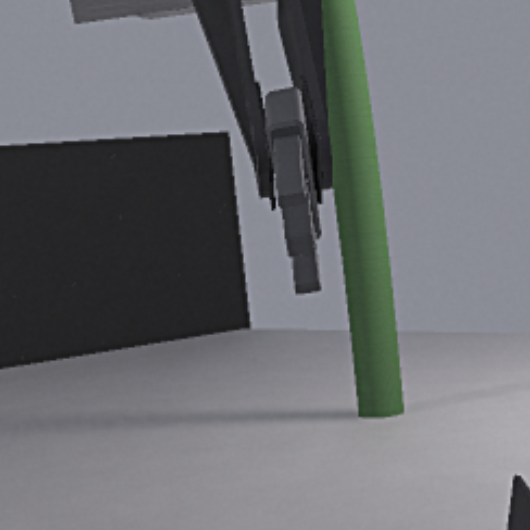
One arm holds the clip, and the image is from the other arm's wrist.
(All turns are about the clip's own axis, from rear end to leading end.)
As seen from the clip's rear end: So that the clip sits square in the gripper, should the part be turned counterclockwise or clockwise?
counterclockwise
